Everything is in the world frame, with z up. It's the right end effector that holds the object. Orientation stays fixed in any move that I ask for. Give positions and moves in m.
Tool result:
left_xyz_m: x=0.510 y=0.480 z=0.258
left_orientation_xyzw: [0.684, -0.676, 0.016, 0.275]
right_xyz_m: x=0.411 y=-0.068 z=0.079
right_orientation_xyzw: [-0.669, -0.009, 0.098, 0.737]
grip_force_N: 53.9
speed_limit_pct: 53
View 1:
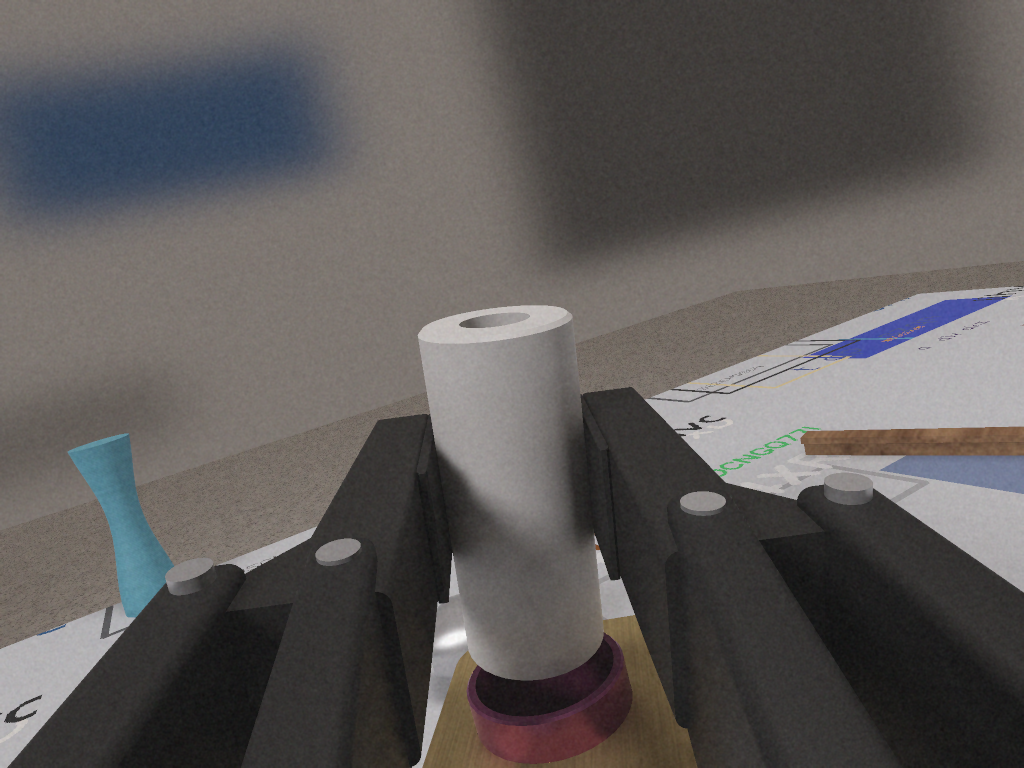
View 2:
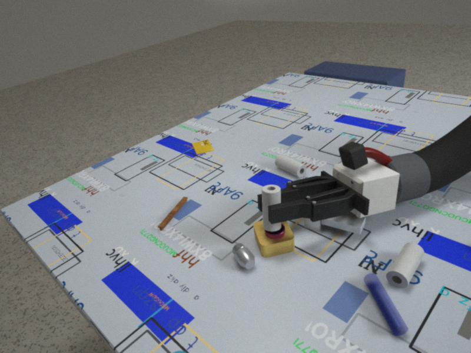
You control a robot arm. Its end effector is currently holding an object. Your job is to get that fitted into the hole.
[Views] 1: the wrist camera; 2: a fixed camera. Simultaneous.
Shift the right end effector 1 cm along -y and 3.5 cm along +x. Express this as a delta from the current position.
x=0.035 y=-0.010 z=0.000
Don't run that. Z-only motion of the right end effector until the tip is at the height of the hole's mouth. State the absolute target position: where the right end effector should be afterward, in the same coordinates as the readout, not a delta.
x=0.411 y=-0.068 z=0.074
